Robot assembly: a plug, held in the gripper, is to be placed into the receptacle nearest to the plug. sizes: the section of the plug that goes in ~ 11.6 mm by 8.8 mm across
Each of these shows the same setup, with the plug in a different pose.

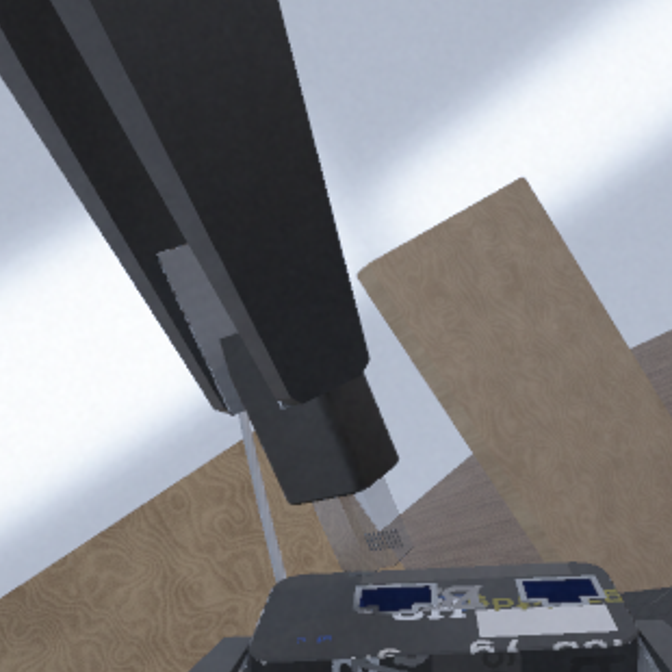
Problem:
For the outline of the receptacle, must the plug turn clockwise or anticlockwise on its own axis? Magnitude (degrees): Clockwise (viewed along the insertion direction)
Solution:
31.4 deg anticlockwise
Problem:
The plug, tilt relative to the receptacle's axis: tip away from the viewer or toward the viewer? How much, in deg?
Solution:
2.2 deg toward
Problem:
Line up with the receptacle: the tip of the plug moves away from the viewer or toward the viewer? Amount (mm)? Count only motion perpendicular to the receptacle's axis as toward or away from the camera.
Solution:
3.5 mm toward
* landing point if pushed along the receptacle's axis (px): [380, 588]

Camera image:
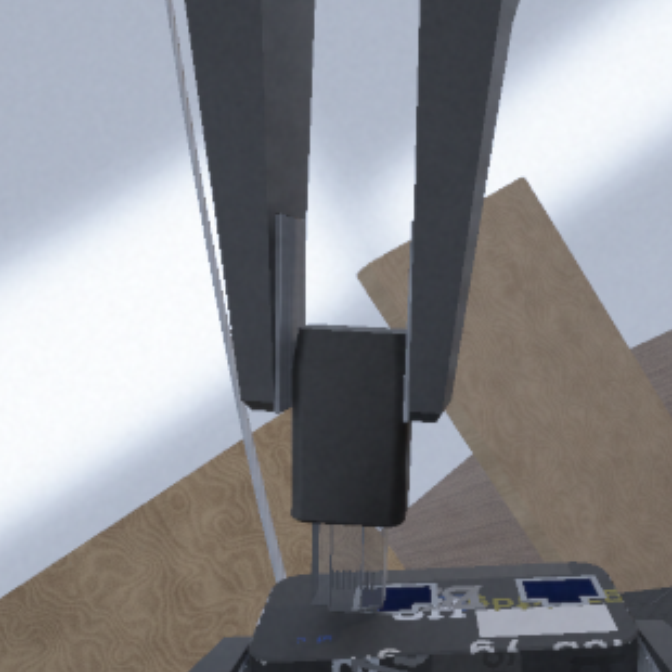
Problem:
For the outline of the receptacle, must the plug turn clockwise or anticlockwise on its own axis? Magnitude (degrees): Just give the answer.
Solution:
3.6 deg anticlockwise
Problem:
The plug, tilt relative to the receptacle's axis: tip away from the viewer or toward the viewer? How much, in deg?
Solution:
2.7 deg toward
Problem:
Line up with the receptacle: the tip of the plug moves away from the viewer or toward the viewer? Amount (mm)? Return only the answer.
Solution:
3.7 mm away
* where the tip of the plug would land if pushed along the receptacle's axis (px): [350, 609]

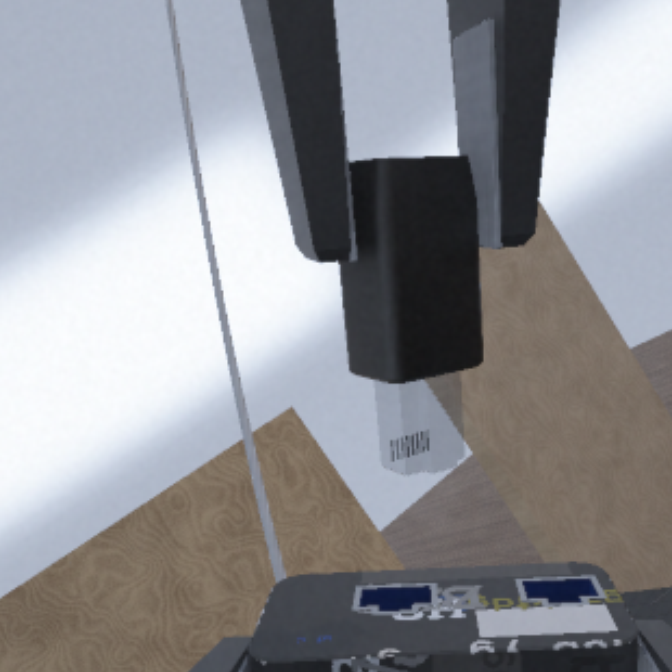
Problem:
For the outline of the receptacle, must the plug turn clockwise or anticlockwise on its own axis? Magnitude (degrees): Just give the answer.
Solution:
36.5 deg clockwise
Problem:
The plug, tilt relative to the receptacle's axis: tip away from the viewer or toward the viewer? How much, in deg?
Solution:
2.2 deg away
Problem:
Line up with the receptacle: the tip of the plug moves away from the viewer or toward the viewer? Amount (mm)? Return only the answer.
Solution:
5.3 mm away
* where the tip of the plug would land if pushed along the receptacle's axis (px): [430, 607]
